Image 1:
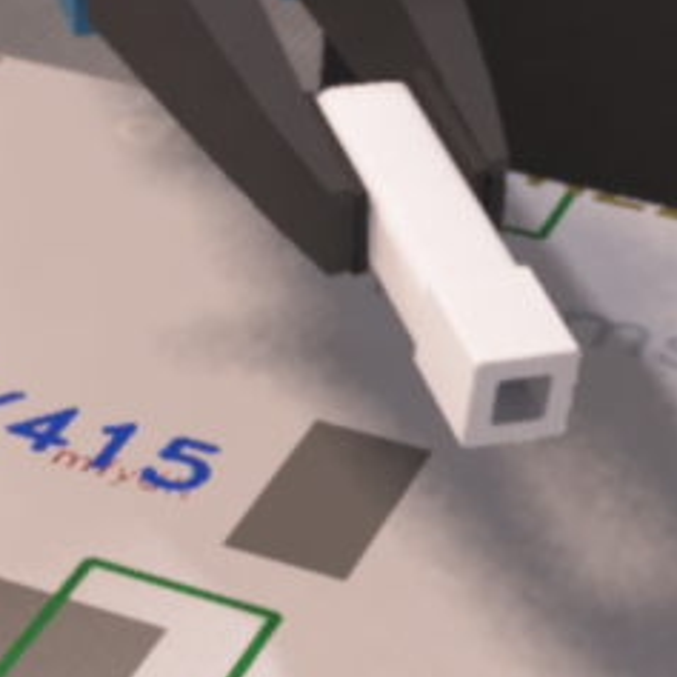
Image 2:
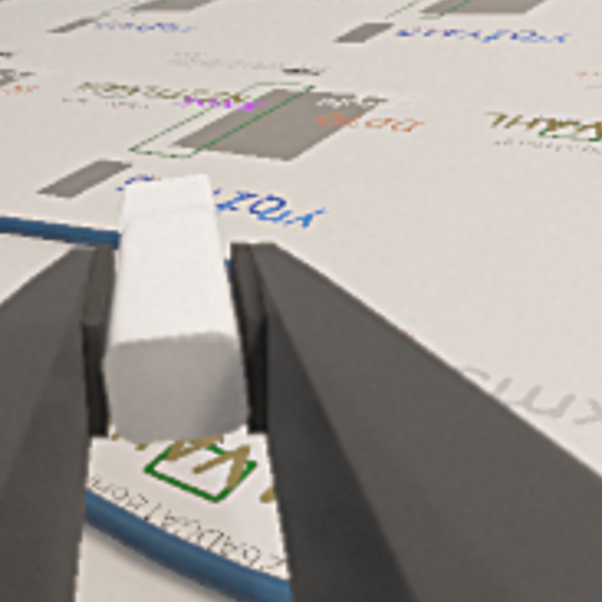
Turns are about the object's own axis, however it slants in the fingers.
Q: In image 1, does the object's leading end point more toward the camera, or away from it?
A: toward
